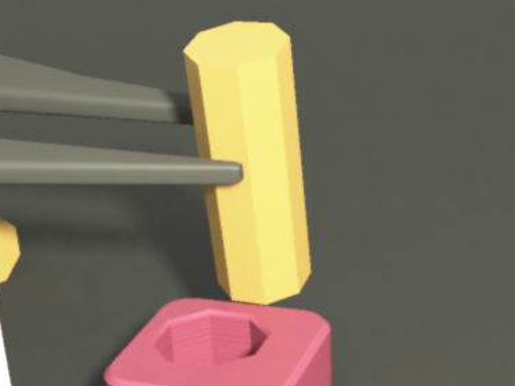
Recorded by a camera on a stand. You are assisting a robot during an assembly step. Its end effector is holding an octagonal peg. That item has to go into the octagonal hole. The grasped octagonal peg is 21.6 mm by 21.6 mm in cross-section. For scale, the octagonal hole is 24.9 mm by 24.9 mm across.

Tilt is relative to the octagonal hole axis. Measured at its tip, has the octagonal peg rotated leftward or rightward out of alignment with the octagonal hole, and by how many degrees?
Rightward, 4°
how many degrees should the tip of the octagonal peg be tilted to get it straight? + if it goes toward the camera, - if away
+9°
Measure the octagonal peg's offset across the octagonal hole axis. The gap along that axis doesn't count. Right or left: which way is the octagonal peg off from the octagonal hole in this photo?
It's off to the right.
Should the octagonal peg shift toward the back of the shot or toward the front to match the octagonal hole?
Toward the front
